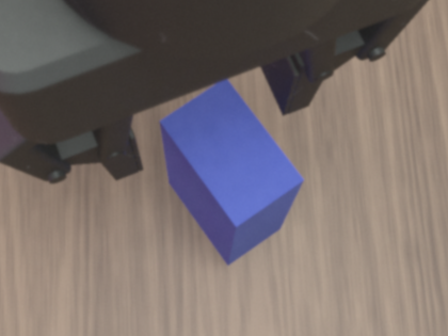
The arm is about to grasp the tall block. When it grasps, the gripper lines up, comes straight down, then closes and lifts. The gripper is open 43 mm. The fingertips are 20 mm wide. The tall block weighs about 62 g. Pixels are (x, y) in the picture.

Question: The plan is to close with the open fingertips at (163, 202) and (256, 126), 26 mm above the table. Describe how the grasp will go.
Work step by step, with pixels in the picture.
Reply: Way in: clear.
The fingers overlap it by 46 mm from their tips.
Width at the pads: 25 mm
Once gripped, the pads press on it head-on.
Weight: about 62 g
Center of mass: (227, 181), 13 mm horizontally from the middle of where it's gripped
The pads can hold that.
Answer: It's held firmly, and lifts cleanly.
